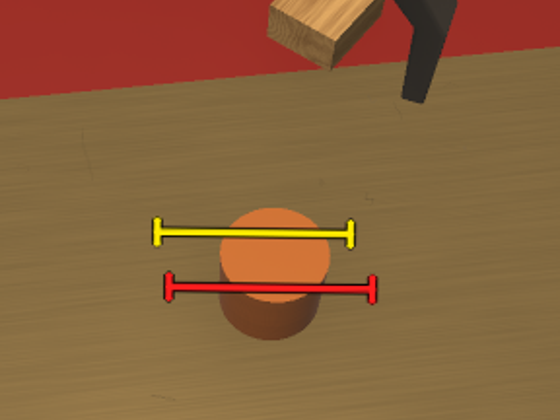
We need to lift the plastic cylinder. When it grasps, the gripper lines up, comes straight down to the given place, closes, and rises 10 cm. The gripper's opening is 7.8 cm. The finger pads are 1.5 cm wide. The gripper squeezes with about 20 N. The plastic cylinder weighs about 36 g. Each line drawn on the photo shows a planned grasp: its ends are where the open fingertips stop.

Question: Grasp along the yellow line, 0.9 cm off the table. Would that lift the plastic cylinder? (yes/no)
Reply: no
